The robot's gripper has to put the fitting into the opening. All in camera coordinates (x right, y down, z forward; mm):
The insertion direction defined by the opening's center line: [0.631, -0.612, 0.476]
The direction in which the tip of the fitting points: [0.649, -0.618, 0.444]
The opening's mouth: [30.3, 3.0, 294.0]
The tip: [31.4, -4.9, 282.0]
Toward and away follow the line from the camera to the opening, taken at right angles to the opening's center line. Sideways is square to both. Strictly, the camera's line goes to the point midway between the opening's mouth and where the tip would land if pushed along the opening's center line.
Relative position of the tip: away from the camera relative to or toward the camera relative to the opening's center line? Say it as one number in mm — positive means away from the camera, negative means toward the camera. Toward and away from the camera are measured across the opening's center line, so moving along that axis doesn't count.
-14

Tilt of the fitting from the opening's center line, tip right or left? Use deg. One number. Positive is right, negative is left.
0.7

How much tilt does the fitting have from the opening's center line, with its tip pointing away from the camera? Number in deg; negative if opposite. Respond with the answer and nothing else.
-2.0
